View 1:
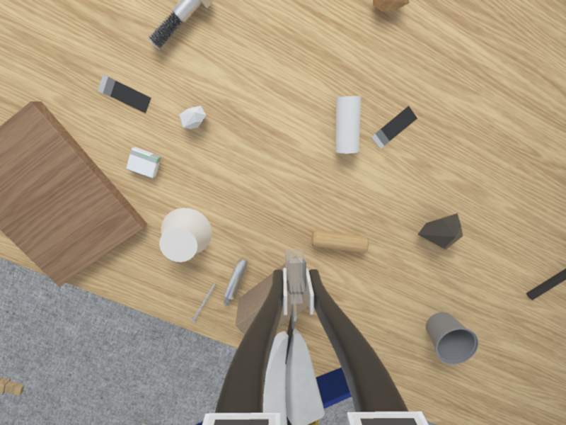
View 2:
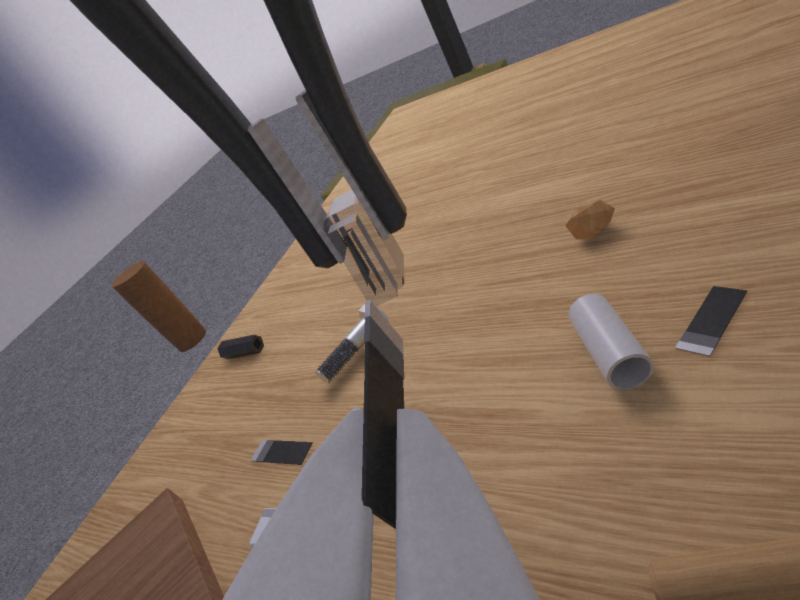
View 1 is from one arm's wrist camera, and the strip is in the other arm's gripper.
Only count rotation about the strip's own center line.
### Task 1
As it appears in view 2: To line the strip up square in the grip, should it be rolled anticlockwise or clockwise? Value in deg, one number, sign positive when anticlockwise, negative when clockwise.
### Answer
-27
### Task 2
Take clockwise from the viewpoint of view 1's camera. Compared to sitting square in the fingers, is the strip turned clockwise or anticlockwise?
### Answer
Clockwise
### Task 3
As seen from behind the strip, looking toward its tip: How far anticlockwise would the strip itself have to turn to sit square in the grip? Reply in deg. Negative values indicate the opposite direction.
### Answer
-27
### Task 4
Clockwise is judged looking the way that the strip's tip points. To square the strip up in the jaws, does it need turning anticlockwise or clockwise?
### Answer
Clockwise
